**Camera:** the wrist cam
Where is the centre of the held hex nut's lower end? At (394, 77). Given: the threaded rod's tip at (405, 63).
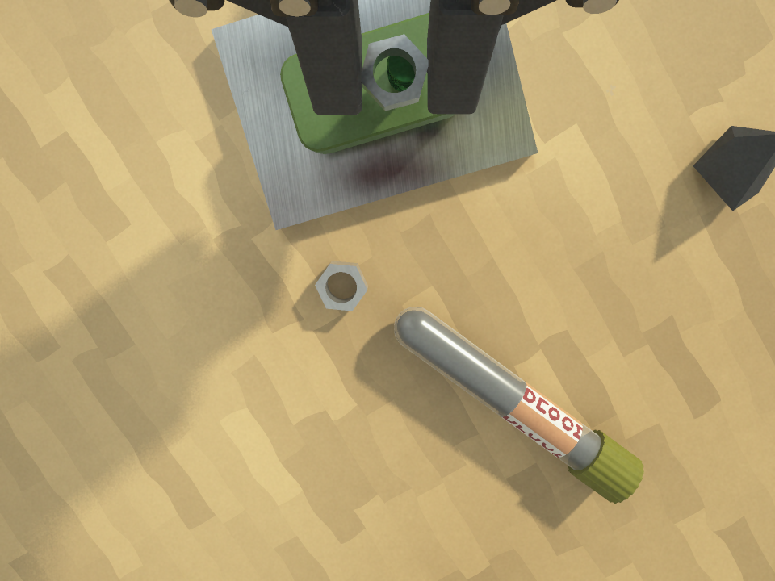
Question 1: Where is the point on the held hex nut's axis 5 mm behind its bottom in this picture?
(394, 72)

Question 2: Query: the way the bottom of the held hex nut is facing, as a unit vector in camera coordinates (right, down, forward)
[0.01, -0.14, 0.99]

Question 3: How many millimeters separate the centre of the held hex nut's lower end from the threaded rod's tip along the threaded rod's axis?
Hard to tell when looking along the axis: probably 0 to 8 mm. A look from the side would help.

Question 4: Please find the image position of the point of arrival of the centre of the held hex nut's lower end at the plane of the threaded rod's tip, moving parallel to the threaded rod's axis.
(394, 77)

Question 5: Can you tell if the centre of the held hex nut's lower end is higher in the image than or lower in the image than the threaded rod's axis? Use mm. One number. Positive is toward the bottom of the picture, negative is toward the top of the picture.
2.8

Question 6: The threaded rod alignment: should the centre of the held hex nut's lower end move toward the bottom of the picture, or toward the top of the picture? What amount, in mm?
Up, 2.8 mm

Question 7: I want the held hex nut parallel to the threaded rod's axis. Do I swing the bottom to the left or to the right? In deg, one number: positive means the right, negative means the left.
0

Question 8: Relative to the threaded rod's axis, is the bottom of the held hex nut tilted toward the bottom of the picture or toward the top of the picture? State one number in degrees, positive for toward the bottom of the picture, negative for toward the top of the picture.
2
